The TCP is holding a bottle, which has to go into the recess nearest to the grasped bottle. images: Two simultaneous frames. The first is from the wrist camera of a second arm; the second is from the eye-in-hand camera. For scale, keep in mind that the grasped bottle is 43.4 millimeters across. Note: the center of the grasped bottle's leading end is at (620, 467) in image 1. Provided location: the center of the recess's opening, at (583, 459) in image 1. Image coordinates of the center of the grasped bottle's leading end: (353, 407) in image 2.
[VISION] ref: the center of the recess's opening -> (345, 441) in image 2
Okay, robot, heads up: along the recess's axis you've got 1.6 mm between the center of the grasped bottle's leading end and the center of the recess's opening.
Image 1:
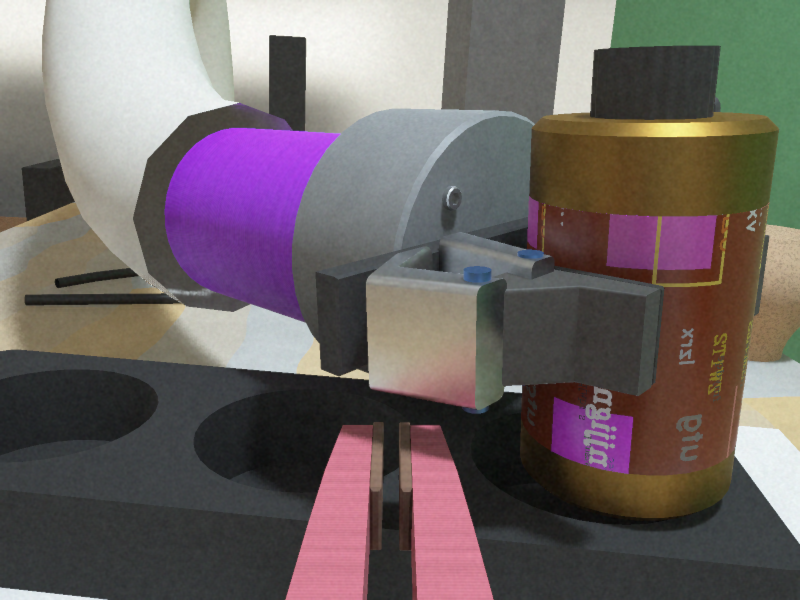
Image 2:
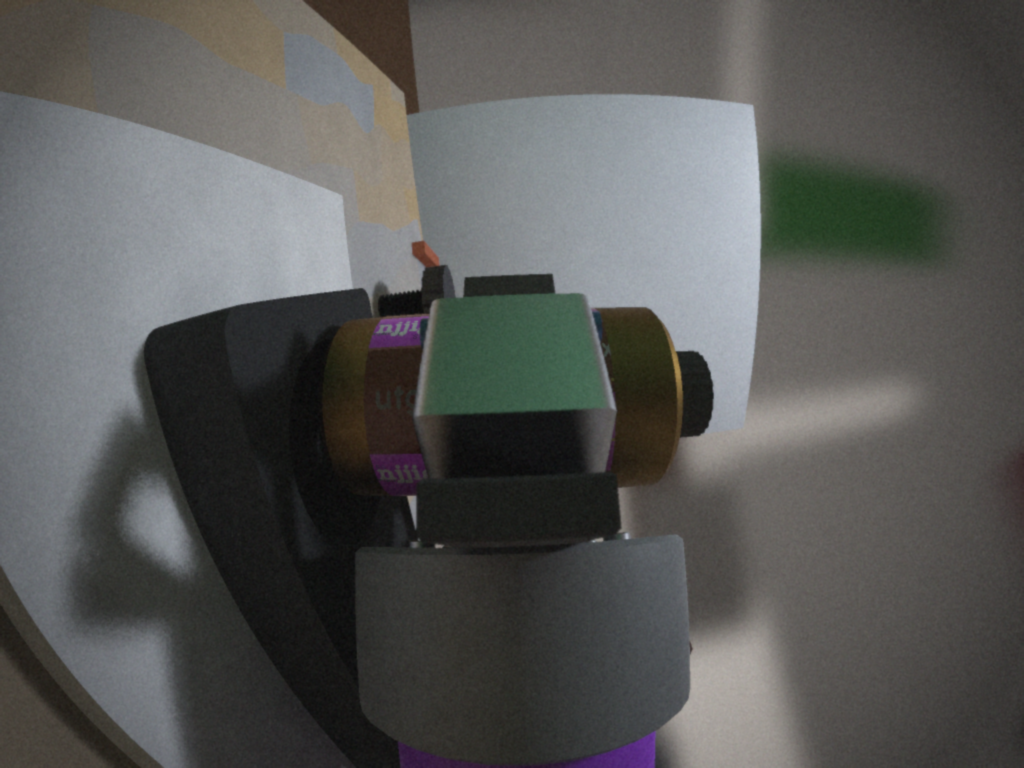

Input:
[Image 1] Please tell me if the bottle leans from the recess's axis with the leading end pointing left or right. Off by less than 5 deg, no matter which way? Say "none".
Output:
none

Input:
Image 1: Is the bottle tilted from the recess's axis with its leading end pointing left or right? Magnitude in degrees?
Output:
4 deg right

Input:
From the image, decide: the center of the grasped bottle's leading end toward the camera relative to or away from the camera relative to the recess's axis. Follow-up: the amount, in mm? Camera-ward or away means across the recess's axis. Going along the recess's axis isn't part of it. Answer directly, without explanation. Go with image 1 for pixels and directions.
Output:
3.3 mm toward

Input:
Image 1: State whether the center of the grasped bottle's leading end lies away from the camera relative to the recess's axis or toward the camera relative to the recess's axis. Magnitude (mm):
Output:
3.3 mm toward
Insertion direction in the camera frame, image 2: [-0.99, 0.10, 0.04]
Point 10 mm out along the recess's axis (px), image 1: (588, 418)
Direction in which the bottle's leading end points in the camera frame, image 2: [-1.00, 0.04, 0.00]
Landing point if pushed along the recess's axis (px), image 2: (347, 407)
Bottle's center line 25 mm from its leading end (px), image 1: (629, 360)
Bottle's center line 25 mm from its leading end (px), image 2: (450, 404)
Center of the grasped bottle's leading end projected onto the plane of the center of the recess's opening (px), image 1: (619, 473)
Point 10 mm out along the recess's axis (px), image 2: (383, 439)

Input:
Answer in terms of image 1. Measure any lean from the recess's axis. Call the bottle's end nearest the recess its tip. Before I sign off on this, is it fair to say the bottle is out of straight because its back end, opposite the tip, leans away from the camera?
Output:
No

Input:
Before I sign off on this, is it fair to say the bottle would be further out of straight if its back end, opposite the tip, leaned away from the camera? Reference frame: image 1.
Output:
No

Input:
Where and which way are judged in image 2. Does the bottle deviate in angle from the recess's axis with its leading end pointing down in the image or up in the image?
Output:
Up

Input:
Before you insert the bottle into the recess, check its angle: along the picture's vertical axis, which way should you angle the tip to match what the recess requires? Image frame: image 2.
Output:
Down
